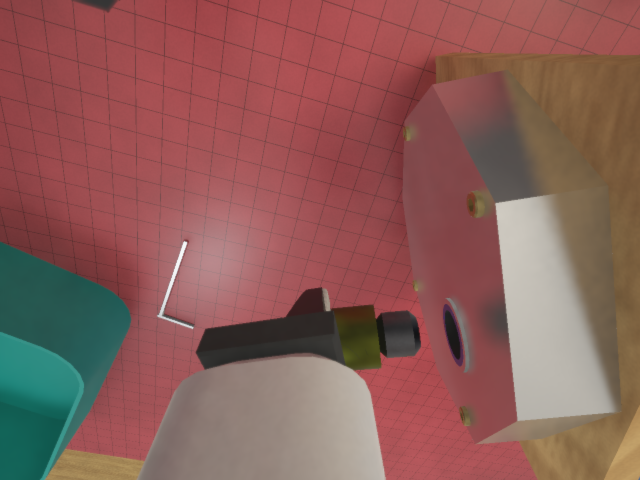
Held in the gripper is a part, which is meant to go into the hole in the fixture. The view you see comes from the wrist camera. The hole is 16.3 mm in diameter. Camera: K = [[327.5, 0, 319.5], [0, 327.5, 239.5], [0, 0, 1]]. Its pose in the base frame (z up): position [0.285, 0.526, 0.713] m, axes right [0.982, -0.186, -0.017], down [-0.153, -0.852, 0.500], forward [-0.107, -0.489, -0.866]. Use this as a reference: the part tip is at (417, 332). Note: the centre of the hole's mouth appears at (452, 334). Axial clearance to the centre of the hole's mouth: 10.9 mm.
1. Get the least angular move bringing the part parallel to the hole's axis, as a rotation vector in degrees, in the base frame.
[0, 1, 1]

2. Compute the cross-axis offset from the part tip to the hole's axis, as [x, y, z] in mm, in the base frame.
[0.0, 0.6, 3.4]

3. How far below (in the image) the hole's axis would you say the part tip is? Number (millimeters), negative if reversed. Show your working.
Tip at (417, 332), hole at (452, 334)
Gap along the axis ≈ 10.9 mm
Pushed straight in, it lands at (449, 328)
Its miss has a component of 6.5 px toward the top of the picture
Scale that way ≈ 3.08 px/mm
Offset = 6.5 / 3.08 = 2.1 mm
So: -2.1

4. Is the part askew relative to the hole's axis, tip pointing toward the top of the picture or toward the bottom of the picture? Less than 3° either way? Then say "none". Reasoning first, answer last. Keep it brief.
Tip at (417, 332)
20 mm back along its center line: (360, 336)
If it were straight, that would be at (360, 338)
The difference has a component of 2.1 px toward the top of the picture
At about 2.92 px/mm, that's 2.1 / 2.92 = 0.7 mm
Its back end leans asin(0.7 / 20) = 2° that way, so its tip points toward the bottom of the picture
So: none

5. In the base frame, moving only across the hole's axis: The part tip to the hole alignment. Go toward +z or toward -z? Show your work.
Move toward the bottom of the picture ≈ 2.1 mm, along [0.00, -0.68, 0.74]
Move further from the camera ≈ -2.7 mm, along [0.00, -0.74, -0.68]
z: 2.1 × 0.74 + -2.7 × -0.68 = 3.4 mm
So: +z

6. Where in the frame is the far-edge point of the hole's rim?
(447, 334)

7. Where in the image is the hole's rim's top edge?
(446, 310)

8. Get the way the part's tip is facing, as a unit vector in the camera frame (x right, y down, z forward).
[0.99, -0.12, -0.12]

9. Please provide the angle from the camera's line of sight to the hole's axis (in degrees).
77°

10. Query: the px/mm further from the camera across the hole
0.7

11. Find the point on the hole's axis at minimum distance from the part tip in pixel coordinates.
(419, 338)
